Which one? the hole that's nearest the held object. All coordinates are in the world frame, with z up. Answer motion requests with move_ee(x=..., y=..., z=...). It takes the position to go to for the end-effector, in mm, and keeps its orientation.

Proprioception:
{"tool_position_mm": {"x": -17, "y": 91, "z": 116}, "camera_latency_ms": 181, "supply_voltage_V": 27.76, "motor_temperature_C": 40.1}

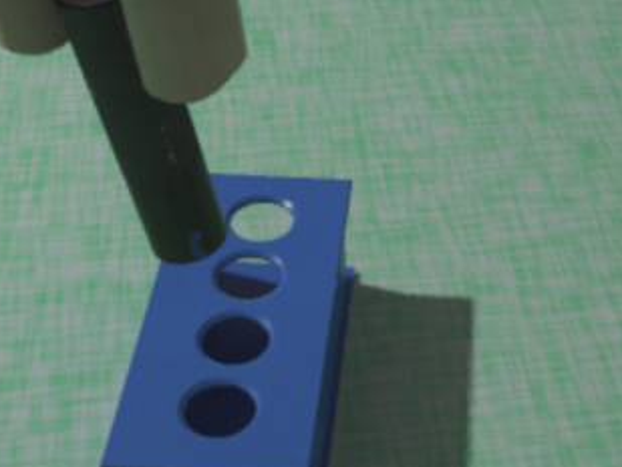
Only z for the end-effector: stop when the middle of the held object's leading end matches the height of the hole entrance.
move_ee(x=-17, y=91, z=70)
